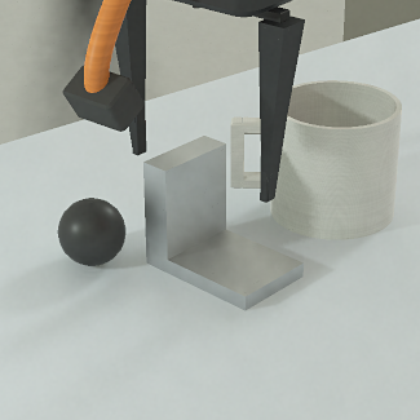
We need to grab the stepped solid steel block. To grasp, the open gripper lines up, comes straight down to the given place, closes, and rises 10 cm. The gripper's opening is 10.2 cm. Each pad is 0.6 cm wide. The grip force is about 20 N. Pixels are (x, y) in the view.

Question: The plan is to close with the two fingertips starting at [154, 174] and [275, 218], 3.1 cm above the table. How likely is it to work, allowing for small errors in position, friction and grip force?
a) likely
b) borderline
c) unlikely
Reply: b
